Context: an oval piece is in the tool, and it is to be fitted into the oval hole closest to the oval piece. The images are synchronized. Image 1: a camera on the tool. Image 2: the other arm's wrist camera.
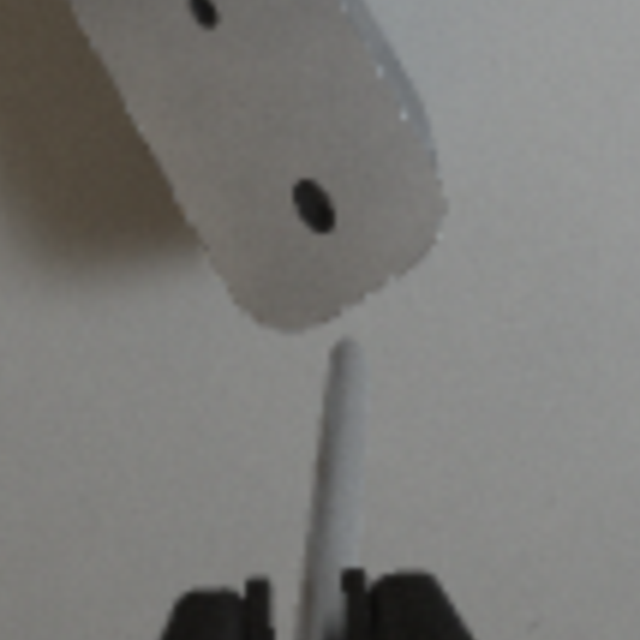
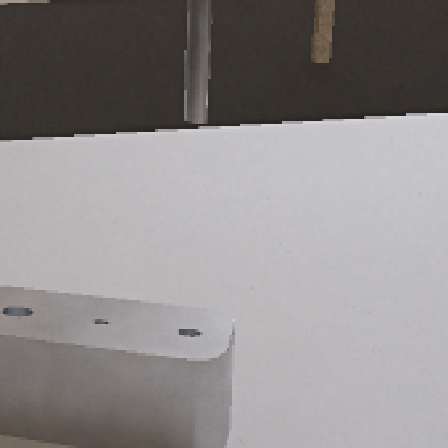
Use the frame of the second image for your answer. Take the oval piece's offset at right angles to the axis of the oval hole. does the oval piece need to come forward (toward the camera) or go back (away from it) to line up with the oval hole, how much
forward, 5.4 mm
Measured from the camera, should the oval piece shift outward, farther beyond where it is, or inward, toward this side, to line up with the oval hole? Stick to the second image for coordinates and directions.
Inward
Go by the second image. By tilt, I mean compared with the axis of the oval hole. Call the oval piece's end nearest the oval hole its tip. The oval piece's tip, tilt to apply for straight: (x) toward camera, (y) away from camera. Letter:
x
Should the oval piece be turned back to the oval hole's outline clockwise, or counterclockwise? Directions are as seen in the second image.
counterclockwise
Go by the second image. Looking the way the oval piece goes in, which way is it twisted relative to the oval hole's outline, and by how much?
Clockwise, 27.0°
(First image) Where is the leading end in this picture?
[349, 377]
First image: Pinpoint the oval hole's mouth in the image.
[314, 206]
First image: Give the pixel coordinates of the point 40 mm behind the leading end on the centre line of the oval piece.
[329, 578]
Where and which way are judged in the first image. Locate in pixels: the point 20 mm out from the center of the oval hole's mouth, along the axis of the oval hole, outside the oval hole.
[313, 245]
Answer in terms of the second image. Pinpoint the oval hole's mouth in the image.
[189, 332]
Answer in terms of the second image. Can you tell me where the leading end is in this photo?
[195, 120]
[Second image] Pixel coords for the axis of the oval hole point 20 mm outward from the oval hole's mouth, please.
[190, 284]
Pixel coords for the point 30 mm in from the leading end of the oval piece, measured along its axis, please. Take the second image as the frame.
[198, 32]
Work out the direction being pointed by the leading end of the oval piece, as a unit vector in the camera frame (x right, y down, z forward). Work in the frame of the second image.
[0.04, 0.84, 0.54]
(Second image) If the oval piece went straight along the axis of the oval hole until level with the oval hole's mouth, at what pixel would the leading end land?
[191, 325]
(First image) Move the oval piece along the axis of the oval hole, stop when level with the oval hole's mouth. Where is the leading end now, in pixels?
[343, 185]
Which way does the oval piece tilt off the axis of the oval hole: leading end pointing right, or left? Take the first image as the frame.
right
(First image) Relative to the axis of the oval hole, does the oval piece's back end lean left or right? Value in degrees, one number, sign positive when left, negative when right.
3.3
